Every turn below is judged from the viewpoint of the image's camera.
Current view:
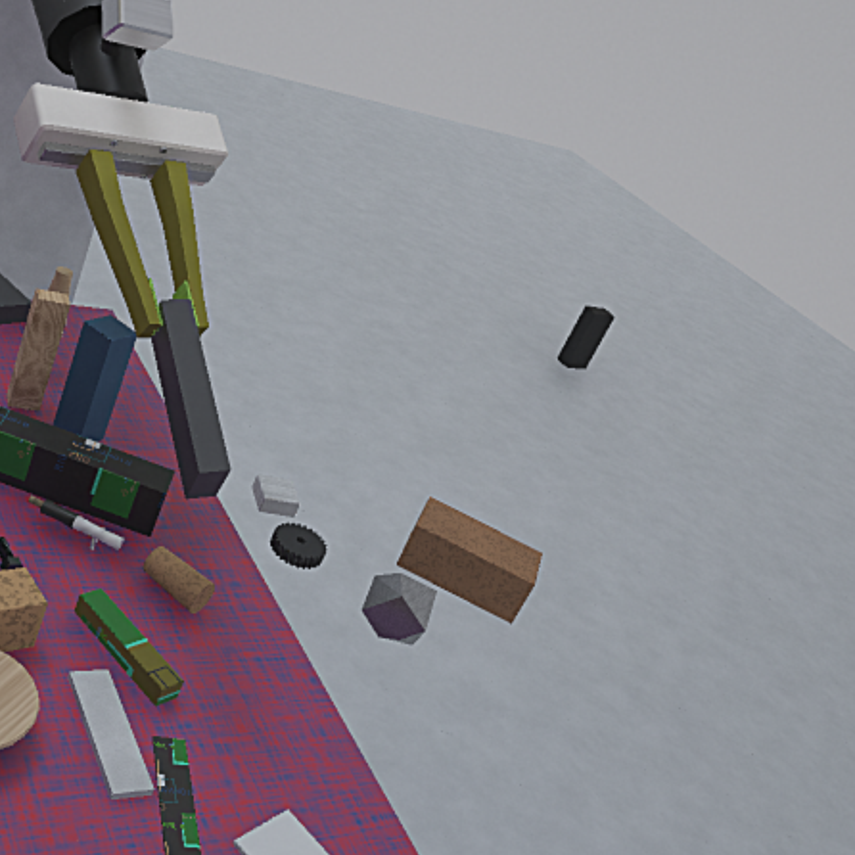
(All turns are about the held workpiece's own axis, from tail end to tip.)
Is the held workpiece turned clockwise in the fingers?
No

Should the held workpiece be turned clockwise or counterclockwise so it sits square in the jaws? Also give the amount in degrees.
15 degrees clockwise

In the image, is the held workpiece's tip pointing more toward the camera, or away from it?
Toward
